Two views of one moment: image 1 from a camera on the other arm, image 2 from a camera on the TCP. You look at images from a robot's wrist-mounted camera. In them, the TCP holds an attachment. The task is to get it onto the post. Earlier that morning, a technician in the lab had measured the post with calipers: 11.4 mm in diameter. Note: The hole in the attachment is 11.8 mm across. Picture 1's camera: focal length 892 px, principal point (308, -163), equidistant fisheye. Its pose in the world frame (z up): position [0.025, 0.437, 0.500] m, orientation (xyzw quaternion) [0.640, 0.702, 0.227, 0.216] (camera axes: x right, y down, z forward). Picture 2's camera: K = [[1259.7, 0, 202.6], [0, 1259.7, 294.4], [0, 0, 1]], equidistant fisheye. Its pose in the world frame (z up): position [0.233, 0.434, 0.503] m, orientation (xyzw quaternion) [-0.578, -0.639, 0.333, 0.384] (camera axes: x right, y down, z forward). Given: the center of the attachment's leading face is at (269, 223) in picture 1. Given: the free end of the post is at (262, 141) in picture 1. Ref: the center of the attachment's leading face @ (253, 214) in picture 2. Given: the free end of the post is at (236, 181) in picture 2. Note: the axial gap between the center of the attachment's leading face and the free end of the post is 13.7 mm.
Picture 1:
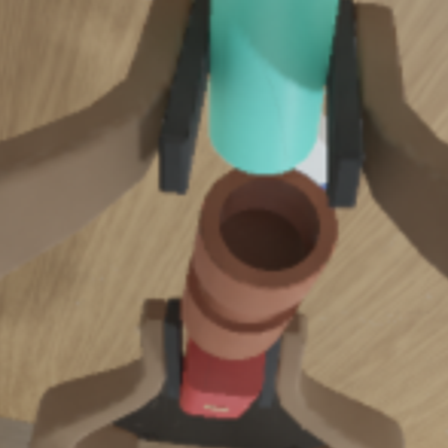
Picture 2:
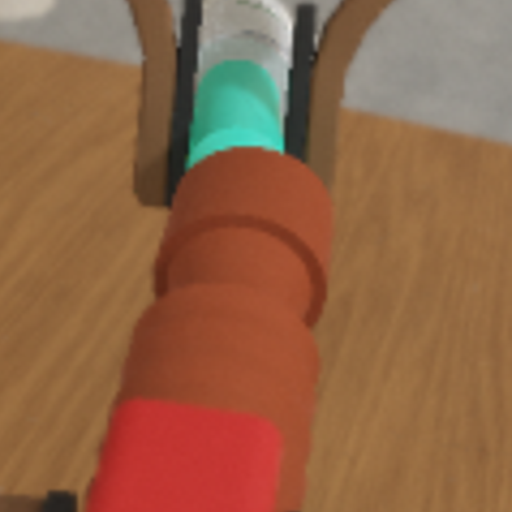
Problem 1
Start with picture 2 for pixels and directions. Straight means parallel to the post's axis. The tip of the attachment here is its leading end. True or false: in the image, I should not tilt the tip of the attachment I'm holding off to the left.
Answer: False

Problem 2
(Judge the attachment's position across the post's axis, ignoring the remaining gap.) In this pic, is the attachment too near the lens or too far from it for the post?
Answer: Too near

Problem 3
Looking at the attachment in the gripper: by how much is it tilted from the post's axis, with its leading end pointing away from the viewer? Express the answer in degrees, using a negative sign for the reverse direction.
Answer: -12

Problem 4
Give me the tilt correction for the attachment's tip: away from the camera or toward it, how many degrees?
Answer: Away from the camera, 12°
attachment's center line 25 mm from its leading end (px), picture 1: (245, 281)
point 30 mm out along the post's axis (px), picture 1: (250, 278)
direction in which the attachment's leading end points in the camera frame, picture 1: [0.17, -0.69, -0.70]
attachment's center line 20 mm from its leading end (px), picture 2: (228, 337)
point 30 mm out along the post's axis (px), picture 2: (234, 293)
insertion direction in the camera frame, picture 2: [0.03, -0.42, 0.91]
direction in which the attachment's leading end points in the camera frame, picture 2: [0.14, -0.59, 0.79]
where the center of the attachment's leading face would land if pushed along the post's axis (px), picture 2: (252, 170)
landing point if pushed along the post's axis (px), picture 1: (277, 154)

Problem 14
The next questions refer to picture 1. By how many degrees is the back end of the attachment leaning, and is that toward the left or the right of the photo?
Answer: 6°, toward the left.

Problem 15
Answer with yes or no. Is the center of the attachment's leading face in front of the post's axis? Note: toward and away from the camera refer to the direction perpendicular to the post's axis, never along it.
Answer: yes
